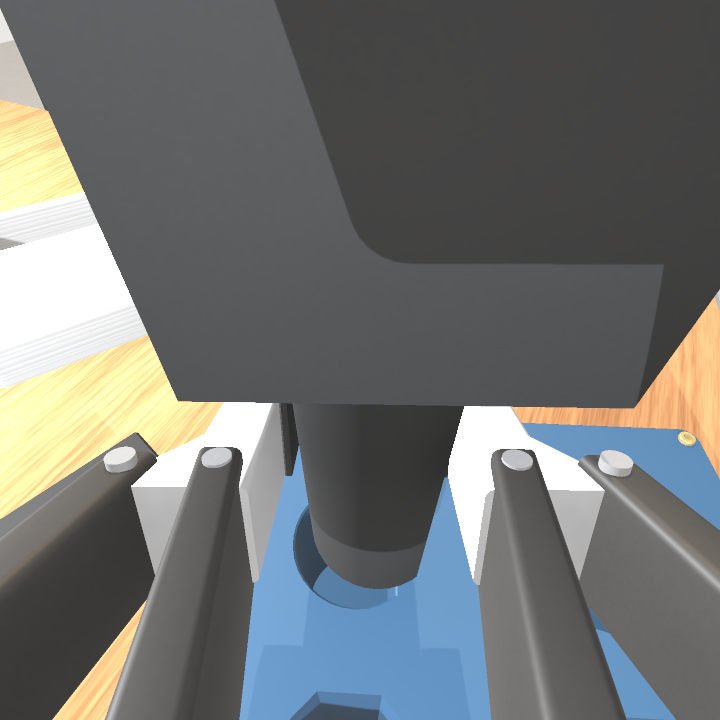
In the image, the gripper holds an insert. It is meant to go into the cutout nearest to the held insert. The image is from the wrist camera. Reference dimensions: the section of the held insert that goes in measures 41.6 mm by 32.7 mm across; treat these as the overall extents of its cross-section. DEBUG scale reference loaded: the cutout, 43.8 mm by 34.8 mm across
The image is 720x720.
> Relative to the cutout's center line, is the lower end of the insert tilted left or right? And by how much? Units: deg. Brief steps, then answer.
Lower end at (376, 522)
50 mm back along its center line: (383, 437)
If it were straight, that would be at (381, 433)
The difference has a component of 1.9 px right
At about 4.0 px/mm, that's 1.9 / 4.0 = 0.5 mm
Its rear end leans asin(0.5 / 50) = 1° that way, so its lower end points left
Answer: Left, 1°
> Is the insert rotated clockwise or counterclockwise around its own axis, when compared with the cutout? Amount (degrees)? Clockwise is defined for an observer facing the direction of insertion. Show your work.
Across its lower end, its midline runs from (330, 521) to (422, 523)
Matched to the cutout, that would run from (330, 520) to (422, 525)
So it's rolled about 2° counterclockwise
Answer: Counterclockwise, 2°
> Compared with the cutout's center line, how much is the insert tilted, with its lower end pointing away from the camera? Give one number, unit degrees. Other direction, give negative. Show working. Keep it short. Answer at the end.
If it were straight, the insert would be seen about 25° from end-on
It's seen about 24° from end-on
Its rear end leans 25 - 24 = 1° toward the camera, so its lower end points away from the camera
Answer: 1
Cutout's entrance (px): (358, 539)
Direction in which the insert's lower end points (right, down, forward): [-0.01, 0.68, 0.74]
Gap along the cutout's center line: 13.3 mm
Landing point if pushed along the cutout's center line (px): (375, 540)
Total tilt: 2°
